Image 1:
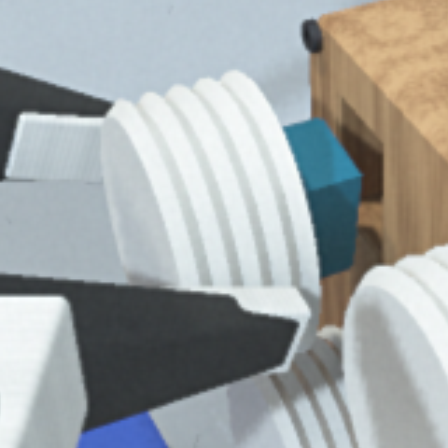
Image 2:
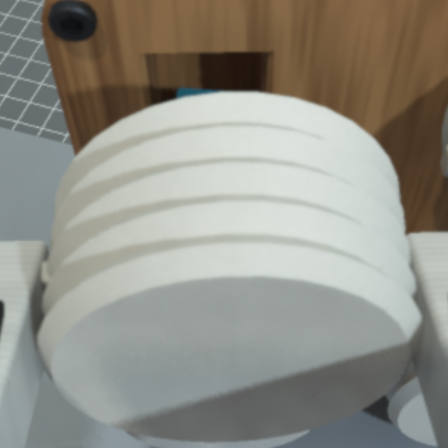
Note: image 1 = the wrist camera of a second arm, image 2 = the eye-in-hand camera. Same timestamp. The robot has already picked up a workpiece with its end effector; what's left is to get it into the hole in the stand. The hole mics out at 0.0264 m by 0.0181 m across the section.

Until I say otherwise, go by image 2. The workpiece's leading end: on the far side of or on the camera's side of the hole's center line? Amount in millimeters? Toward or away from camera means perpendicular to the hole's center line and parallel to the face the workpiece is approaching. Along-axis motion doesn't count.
Far side, 0.4 mm
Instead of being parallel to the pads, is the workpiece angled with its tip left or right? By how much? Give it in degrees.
0°
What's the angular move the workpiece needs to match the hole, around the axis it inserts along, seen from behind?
8 degrees counterclockwise
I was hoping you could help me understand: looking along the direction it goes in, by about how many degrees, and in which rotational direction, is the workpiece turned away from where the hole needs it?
8° clockwise
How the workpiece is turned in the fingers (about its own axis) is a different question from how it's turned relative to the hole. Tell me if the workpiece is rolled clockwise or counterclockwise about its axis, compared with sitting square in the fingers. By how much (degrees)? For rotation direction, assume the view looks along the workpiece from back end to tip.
Clockwise, 8°
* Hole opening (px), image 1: (358, 176)
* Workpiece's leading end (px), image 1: (338, 193)
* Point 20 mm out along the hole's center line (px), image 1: (261, 206)
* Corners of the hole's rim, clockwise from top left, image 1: (337, 94), (381, 145), (379, 256), (338, 204)
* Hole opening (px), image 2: (209, 115)
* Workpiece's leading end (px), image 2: (224, 143)
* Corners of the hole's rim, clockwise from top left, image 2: (144, 57), (268, 55), (263, 164), (158, 166)
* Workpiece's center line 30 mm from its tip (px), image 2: (228, 318)
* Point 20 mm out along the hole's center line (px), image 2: (209, 220)
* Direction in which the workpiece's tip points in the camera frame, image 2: [-0.03, -0.82, 0.57]
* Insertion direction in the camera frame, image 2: [-0.03, -0.82, 0.57]
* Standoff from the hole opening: 5.4 mm
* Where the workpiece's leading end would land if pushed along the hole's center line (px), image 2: (224, 116)
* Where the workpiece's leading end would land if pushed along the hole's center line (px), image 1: (364, 185)
